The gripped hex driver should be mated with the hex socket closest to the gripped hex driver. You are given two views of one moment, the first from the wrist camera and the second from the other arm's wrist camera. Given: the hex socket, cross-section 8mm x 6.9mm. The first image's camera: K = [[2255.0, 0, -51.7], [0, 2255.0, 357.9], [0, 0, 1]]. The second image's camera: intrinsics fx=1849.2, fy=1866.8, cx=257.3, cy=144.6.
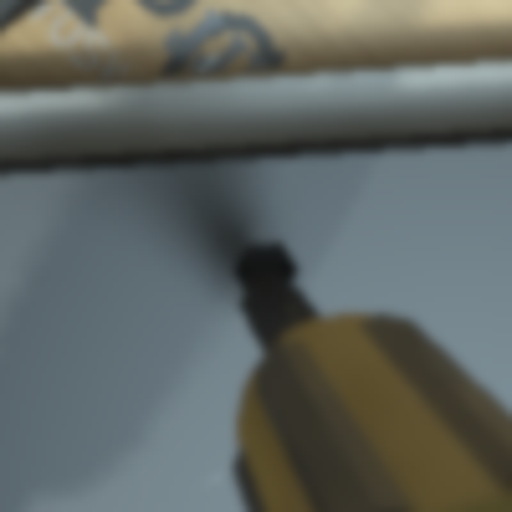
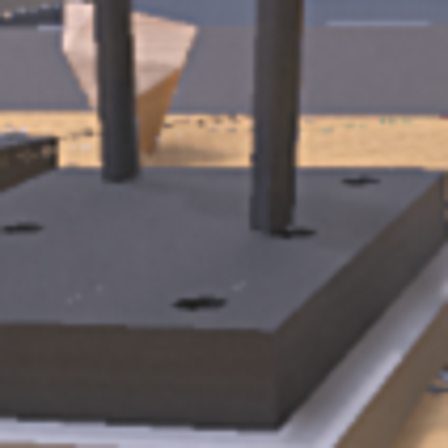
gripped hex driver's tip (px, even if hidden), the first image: (269, 299)
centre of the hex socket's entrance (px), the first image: (266, 271)
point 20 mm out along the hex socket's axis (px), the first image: (286, 306)
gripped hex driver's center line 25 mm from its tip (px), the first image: (289, 330)
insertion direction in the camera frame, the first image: [0.03, -0.23, 0.97]
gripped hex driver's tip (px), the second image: (271, 228)
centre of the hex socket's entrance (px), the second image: (292, 233)
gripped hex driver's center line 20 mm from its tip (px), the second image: (276, 99)
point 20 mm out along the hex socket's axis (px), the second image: (287, 103)
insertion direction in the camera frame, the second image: [0.04, 0.99, 0.15]
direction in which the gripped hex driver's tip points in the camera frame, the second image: [-0.04, 0.99, 0.15]
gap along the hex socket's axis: 0.6 mm
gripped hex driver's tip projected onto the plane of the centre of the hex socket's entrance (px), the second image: (271, 233)
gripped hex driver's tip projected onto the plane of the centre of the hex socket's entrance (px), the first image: (268, 298)
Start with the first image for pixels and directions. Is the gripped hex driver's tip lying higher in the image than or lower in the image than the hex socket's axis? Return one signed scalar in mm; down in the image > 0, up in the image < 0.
3.2
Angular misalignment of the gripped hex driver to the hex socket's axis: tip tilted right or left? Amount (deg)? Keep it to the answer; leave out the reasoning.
1° right
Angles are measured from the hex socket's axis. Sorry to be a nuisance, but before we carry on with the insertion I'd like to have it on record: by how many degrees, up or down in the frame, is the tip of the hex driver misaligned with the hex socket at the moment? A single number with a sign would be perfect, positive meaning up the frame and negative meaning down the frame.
-4°
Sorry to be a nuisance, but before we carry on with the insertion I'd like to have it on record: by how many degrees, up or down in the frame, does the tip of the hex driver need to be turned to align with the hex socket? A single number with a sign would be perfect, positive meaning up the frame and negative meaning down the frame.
+4°
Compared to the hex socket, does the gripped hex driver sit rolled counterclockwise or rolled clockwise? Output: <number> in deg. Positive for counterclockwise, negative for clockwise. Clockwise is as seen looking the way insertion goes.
6
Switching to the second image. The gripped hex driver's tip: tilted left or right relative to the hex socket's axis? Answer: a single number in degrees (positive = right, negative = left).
-4
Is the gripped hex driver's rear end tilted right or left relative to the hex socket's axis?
right
